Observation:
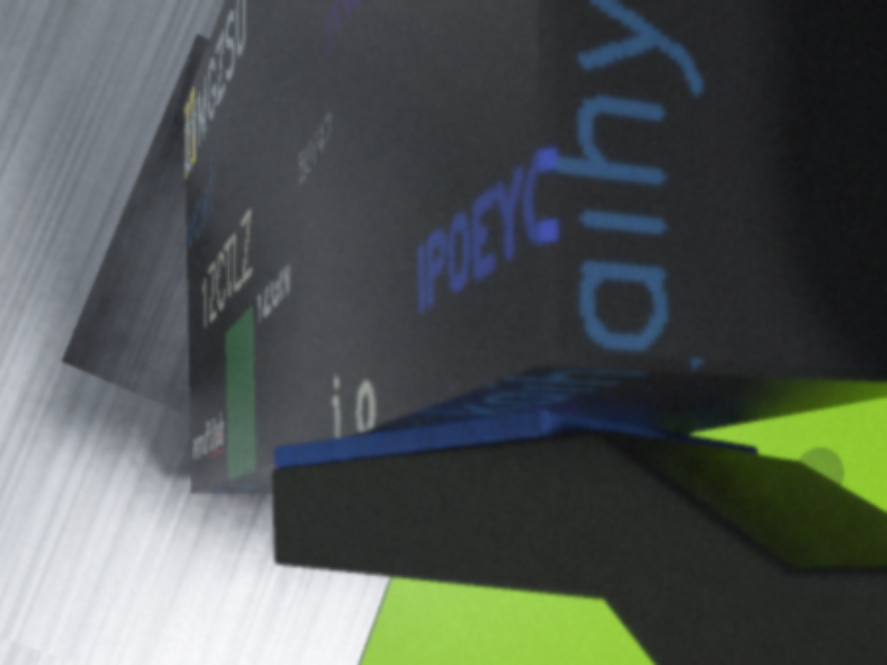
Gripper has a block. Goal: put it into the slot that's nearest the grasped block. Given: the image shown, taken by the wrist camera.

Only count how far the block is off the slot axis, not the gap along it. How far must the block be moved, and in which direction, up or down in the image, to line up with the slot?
10.3 mm up

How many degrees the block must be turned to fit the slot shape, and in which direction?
22° clockwise

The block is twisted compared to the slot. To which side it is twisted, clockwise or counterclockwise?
Counterclockwise

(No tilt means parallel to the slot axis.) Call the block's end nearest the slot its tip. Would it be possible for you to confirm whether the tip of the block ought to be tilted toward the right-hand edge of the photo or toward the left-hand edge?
It ought to be tilted toward the right-hand edge.

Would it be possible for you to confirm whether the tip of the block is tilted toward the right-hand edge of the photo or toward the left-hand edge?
It is tilted toward the left-hand edge.

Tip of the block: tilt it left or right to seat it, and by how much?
Right by 2°

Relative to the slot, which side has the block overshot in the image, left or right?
Right
